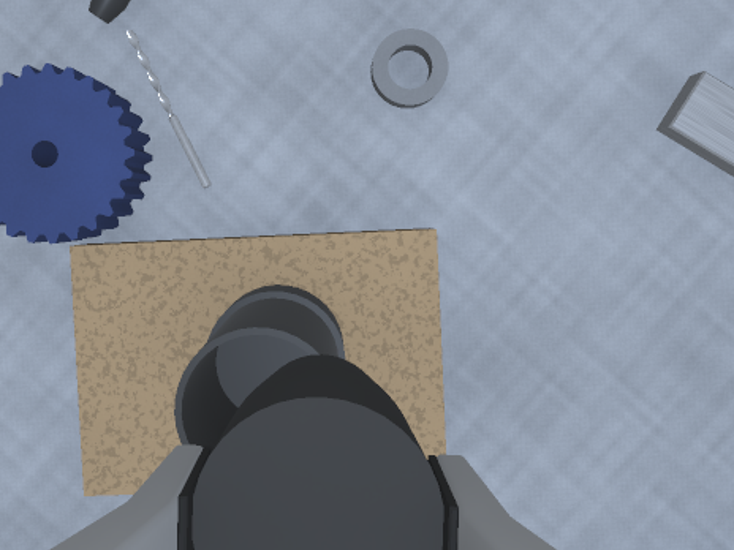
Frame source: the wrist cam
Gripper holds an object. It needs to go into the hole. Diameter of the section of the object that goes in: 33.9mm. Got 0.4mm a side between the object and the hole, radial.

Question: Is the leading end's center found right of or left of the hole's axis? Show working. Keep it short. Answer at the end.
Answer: Leading end at (320, 417), hole at (258, 411)
Gap along the axis ≈ 6.7 mm
Pushed straight in, it lands at (320, 406)
Its miss has a component of 60.4 px right
Scale that way ≈ 4.46 px/mm
Offset = 60.4 / 4.46 = 13.5 mm
So: Right

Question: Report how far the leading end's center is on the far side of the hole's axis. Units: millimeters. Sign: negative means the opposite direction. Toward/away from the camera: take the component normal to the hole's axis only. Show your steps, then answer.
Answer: Leading end at (320, 417), hole at (258, 411)
Gap along the axis ≈ 6.7 mm
Pushed straight in, it lands at (320, 406)
Its miss has a component of 16.0 px toward the camera
Scale that way ≈ 4.41 px/mm
Offset = 16.0 / 4.41 = 3.6 mm
So: -3.6
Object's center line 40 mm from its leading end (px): (317, 519)
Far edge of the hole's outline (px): (244, 486)
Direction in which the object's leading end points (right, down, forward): [0.03, -0.02, 1.00]
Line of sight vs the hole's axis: 21 deg
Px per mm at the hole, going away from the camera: 4.4
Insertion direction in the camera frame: [0.03, -0.02, 1.00]
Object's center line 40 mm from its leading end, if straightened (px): (317, 519)
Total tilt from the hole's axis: 0 deg
